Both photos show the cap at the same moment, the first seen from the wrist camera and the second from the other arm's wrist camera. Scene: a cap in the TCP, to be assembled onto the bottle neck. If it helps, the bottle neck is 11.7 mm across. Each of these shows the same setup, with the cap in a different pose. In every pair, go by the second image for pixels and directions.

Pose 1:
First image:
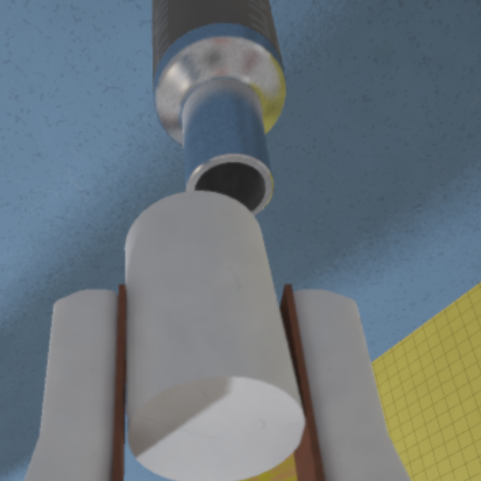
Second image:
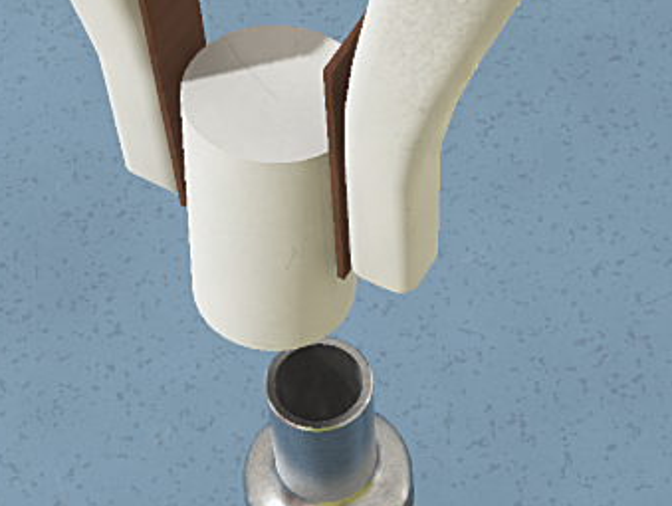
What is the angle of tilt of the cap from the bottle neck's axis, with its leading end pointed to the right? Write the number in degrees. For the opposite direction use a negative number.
-5

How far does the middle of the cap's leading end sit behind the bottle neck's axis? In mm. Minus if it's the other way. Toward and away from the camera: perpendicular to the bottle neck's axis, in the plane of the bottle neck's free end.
4.6

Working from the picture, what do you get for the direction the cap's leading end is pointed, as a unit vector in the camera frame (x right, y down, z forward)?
[-0.03, 0.57, 0.82]

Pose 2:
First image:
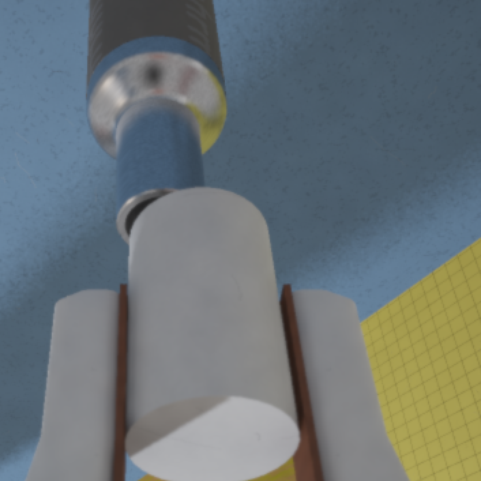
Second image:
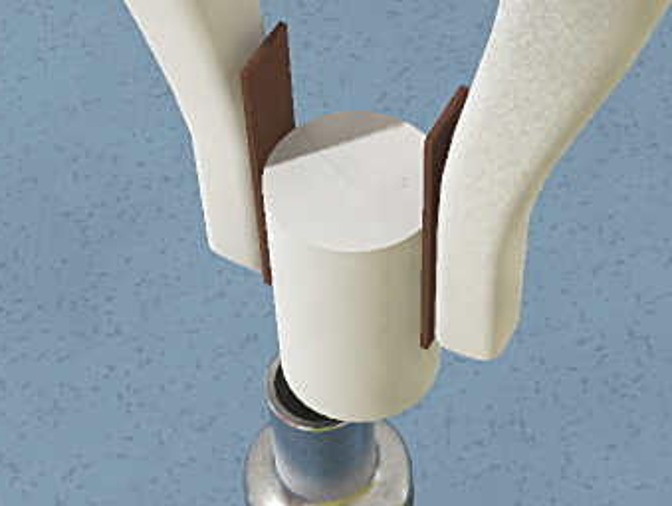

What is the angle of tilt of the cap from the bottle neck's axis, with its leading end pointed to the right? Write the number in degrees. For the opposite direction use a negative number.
-1

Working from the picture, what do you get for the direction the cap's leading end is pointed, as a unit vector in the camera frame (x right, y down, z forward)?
[0.04, 0.56, 0.82]

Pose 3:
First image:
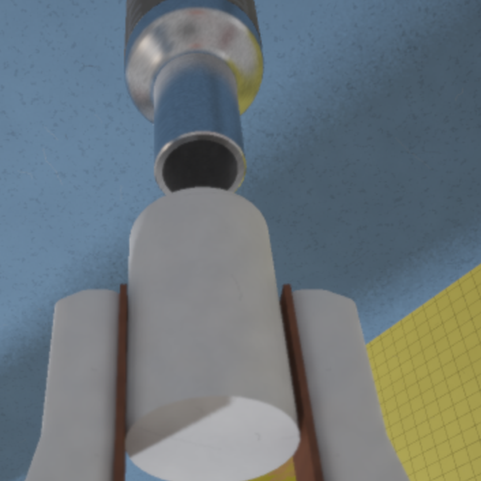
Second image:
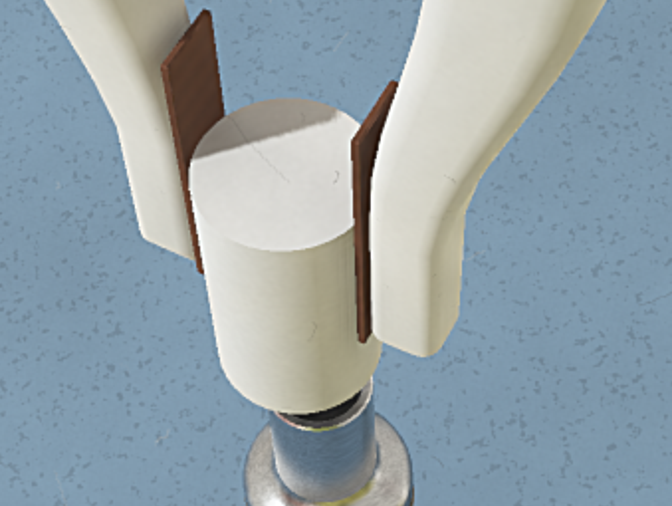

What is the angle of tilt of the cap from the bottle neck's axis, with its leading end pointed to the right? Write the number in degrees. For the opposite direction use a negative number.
-1

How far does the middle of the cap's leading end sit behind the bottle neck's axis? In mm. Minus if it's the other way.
-1.3

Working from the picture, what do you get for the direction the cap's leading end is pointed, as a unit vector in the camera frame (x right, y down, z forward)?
[0.04, 0.52, 0.85]

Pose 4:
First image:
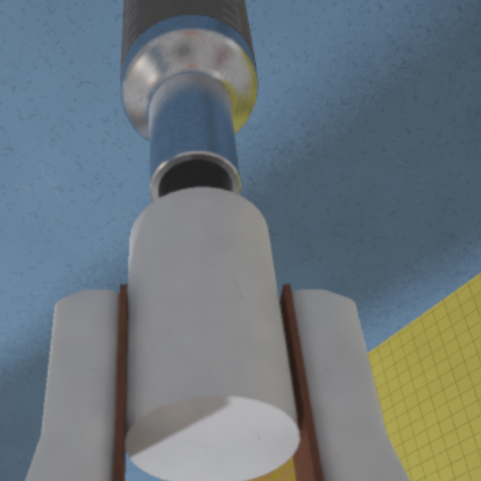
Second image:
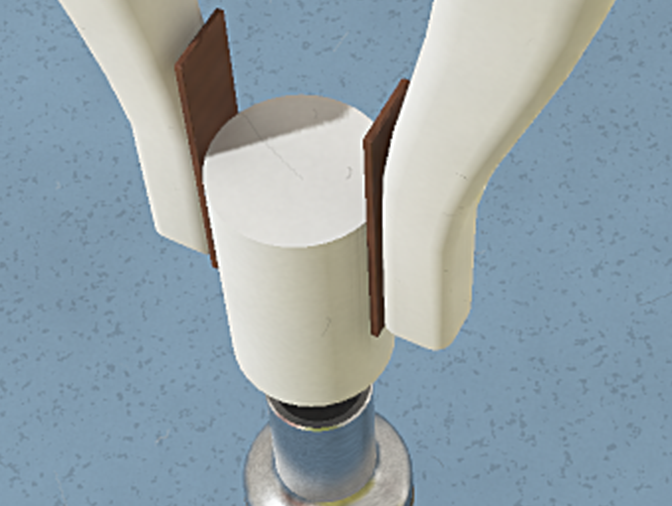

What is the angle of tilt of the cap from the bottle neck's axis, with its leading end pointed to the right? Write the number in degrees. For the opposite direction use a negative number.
0

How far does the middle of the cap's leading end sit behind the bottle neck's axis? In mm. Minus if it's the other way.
0.0

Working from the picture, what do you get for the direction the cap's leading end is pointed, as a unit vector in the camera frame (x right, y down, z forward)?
[0.05, 0.51, 0.86]
